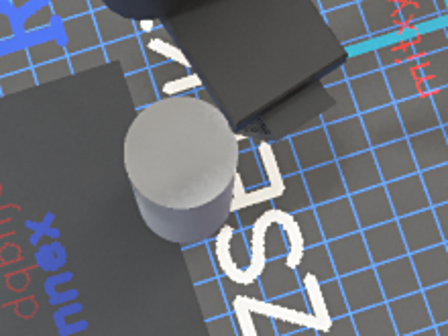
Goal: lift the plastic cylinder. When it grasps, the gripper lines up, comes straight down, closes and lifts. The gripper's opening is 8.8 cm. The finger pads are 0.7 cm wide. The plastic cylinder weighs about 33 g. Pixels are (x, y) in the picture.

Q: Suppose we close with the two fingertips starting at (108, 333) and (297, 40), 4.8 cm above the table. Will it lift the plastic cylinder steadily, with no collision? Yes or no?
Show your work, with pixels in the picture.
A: Way in: clear.
The fingers overlap it by 1.5 cm from their tips.
Width at the pads: 2.6 cm
Once gripped, the pads press on it about 15° from head-on.
Weight: about 33 g
Center of mass: (183, 176), 0.7 cm horizontally from the middle of where it's gripped
The pads can hold that.
Answer: Yes
